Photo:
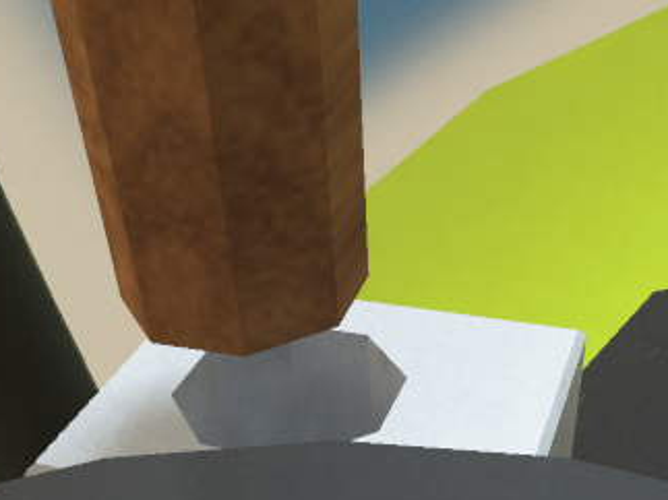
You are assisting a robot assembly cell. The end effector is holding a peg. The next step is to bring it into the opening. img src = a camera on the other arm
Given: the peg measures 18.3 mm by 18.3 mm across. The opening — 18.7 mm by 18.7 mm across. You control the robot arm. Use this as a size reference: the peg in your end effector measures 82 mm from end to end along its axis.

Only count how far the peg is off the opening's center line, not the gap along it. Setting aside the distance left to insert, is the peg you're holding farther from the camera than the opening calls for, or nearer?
Farther

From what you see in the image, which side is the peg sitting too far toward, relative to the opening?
The left

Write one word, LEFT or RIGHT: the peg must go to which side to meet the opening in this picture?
RIGHT

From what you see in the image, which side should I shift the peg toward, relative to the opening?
The right
